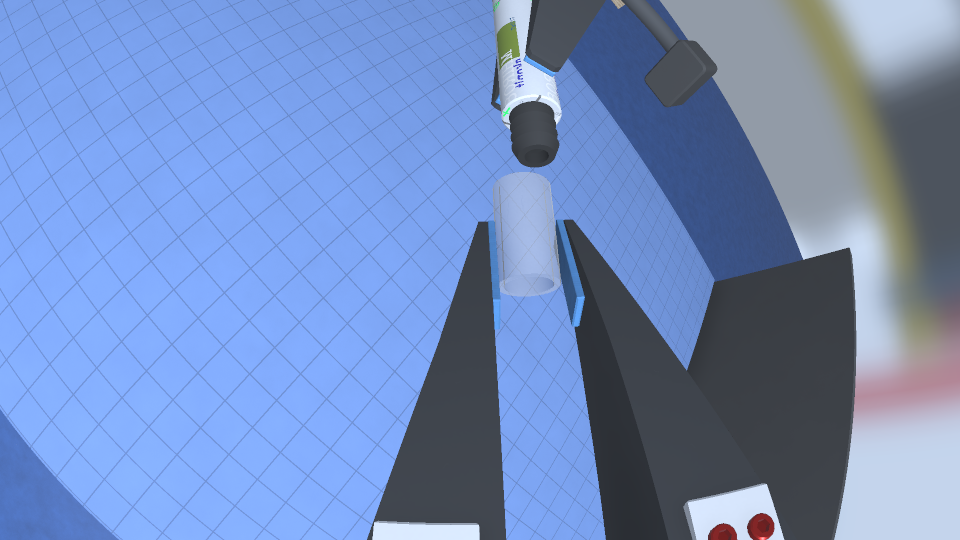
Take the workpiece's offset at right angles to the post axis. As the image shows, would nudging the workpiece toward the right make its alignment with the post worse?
No
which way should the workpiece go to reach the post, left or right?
right
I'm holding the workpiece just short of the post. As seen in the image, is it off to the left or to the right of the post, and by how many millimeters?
To the left, 6.5 mm
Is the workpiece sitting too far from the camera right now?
Yes
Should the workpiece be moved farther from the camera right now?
No
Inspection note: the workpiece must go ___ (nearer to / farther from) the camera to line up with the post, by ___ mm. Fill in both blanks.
Nearer to, 18.8 mm
